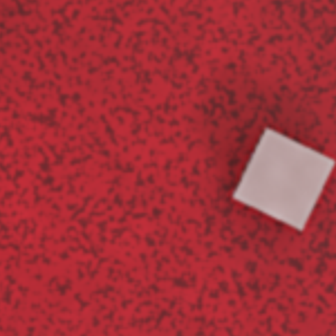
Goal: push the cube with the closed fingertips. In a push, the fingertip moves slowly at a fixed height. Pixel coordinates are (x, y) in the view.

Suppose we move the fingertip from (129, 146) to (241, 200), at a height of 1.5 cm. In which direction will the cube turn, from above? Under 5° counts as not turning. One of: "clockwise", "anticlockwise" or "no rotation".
anticlockwise

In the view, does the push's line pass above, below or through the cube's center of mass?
Below it

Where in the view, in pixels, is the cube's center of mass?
(281, 179)

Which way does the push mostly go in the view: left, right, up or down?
right
